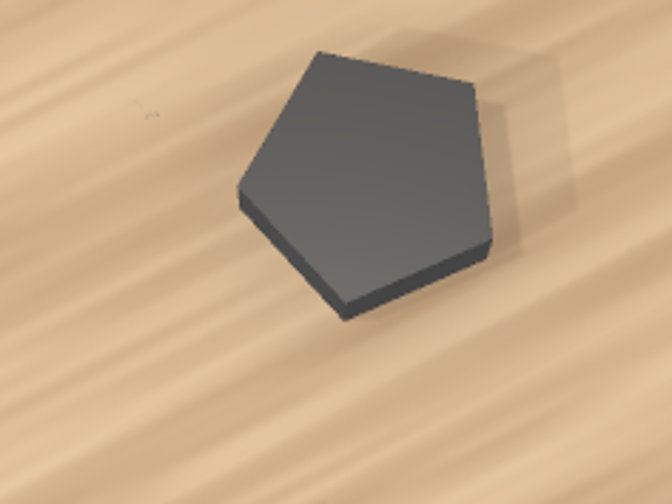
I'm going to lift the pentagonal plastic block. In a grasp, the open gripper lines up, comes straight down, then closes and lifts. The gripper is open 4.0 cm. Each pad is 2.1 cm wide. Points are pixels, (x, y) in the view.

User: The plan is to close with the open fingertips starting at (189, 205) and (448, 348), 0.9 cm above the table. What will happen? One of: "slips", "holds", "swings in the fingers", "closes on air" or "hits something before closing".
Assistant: holds
